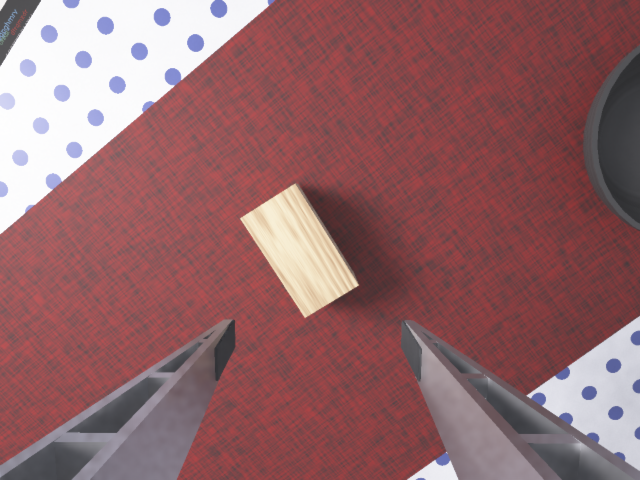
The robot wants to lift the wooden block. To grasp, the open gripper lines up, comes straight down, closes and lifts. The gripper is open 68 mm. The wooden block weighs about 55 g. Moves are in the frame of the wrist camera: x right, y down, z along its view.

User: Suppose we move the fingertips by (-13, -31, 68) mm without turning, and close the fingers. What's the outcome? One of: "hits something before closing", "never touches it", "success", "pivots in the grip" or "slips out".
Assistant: never touches it

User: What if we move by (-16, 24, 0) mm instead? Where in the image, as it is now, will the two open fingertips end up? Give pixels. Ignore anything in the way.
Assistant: (196, 391) and (362, 391)

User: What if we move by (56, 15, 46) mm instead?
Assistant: (360, 342) and (490, 342)

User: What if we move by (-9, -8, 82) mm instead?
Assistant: (248, 288) and (359, 289)

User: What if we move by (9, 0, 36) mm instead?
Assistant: (267, 316) and (404, 317)
